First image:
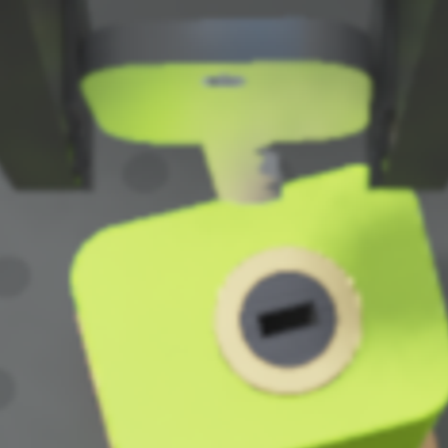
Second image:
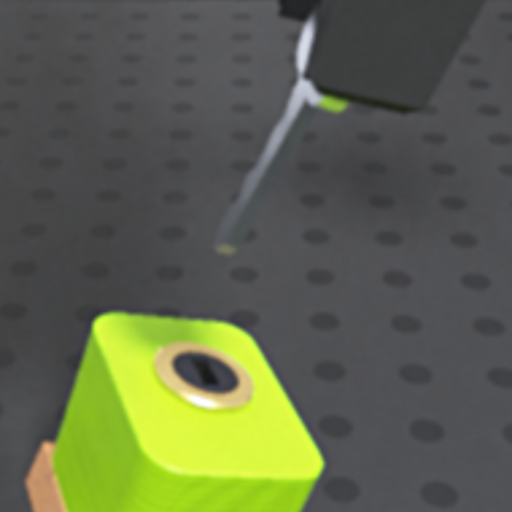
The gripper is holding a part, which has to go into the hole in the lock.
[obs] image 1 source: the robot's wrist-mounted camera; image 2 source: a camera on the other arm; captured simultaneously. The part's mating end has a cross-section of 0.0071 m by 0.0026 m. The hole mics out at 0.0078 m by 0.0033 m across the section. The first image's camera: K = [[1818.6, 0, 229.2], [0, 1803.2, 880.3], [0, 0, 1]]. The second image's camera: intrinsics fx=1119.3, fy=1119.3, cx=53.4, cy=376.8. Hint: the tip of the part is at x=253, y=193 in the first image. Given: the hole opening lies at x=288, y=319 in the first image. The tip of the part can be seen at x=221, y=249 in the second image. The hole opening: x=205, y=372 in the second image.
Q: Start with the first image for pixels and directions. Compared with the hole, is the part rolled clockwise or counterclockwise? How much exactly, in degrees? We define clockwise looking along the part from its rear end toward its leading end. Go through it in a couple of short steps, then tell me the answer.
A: Across its leading end, its midline runs from x=243, y=193 to x=262, y=193
Matched to the hole, that would run from x=244, y=196 to x=262, y=191
So it's rolled about 14° clockwise
=> clockwise, 14 degrees
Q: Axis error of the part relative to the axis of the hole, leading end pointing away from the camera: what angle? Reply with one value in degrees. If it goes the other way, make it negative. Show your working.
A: If it were straight, the part would be seen about 19° from end-on
It's seen about 13° from end-on
Its rear end leans 19 - 13 = 6° toward the camera, so its leading end points away from the camera
=> 6
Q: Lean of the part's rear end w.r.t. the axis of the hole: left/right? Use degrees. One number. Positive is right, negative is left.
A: -3
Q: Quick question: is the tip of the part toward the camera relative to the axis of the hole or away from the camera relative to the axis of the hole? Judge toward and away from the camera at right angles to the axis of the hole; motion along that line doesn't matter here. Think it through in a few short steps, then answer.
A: The first image: leading end at x=253, y=193, hole at x=288, y=319
The second image: leading end at x=221, y=249, hole at x=205, y=372
Let g be the gap along the axis, d the offset away from the first image's camera, and s the offset to the right in the first image
s ≈ -5.7 mm
In the first image it looks 13.2 mm out along the axis: 0.27 g + 0.96 d + 0.04 s = 13.2
In the second image it looks 20.0 mm out along the axis: 0.85 g - 0.1 d + 0.52 s = 20.0
Solving: g = 27.7 mm, d = 6.2 mm
=> away
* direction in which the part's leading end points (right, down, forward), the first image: [0.06, -0.15, 0.99]
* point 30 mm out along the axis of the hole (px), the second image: x=261, y=232
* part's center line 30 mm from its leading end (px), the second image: x=309, y=92
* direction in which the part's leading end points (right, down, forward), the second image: [-0.35, 0.72, 0.60]
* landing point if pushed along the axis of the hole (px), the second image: x=172, y=380
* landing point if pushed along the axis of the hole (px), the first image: x=248, y=267
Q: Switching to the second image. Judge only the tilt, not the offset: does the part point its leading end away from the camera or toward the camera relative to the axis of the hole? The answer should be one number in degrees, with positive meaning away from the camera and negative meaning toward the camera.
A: 2
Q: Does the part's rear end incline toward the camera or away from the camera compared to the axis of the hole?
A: toward
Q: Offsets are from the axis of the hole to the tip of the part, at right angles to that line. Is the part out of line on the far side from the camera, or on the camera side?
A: On the camera side, 6.7 mm.
